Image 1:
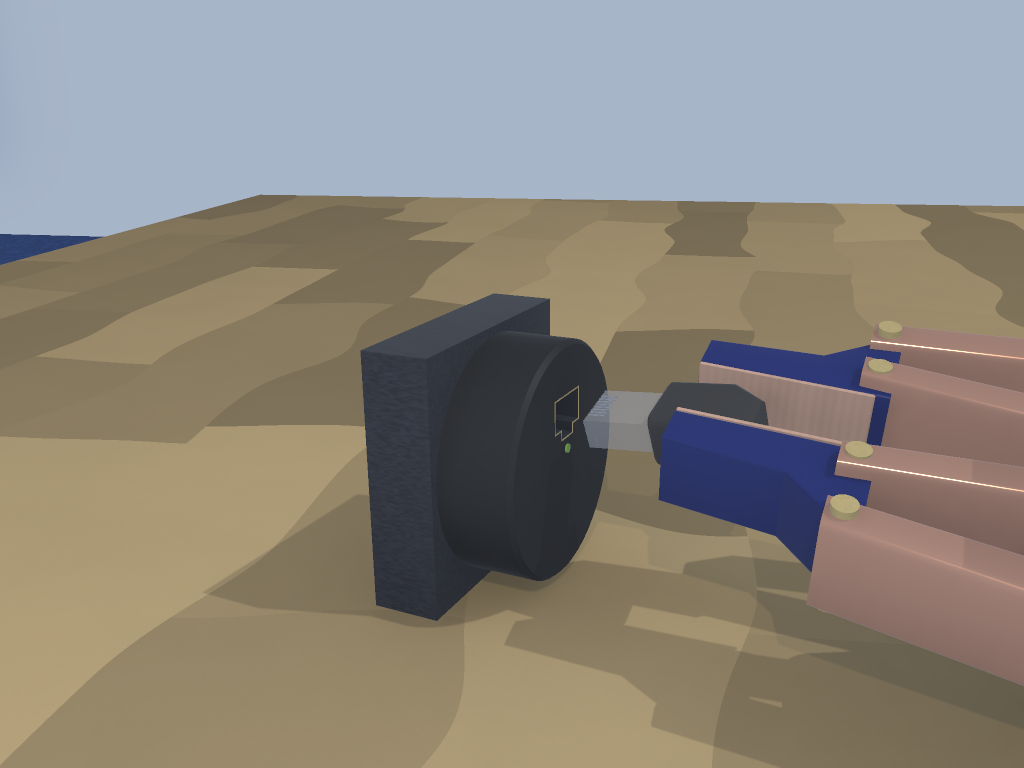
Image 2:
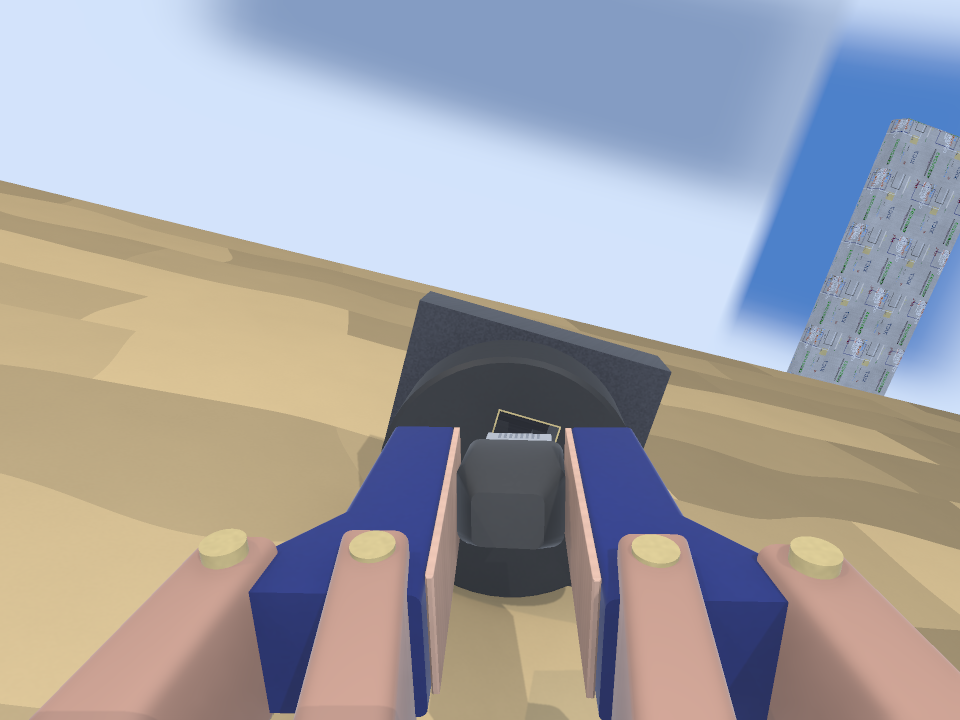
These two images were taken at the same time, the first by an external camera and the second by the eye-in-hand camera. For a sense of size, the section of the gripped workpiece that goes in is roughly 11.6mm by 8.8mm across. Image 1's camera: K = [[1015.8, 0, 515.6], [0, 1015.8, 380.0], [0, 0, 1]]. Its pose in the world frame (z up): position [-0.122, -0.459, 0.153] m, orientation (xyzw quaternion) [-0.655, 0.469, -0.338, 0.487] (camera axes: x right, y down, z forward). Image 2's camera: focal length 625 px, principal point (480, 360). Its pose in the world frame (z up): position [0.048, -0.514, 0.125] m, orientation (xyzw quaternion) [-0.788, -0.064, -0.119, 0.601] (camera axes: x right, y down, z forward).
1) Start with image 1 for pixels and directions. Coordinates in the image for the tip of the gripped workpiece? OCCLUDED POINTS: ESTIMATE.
(596, 418)
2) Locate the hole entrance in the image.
(567, 410)
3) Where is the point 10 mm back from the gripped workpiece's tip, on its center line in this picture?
(640, 421)
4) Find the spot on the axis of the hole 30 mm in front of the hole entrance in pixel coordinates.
(704, 430)
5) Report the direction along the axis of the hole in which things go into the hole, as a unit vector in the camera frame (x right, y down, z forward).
[-0.89, -0.12, 0.43]
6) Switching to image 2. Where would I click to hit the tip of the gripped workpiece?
(519, 450)
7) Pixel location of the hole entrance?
(524, 435)
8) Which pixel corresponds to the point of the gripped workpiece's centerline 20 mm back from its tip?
(513, 484)
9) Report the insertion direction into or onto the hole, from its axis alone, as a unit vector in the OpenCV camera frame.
[0.08, -0.24, 0.97]
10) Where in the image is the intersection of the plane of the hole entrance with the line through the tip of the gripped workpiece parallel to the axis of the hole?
(520, 436)
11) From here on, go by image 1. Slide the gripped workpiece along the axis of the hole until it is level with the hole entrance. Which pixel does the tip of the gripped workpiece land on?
(565, 413)
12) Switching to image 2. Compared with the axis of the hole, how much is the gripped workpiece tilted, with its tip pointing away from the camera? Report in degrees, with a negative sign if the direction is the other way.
7
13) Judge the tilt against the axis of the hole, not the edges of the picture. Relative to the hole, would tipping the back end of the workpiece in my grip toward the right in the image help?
Yes
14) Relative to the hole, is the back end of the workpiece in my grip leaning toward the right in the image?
No
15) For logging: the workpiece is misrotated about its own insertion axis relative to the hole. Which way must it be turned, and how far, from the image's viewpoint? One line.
clockwise 16 degrees
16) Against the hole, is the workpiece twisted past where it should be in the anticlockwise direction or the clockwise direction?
anticlockwise
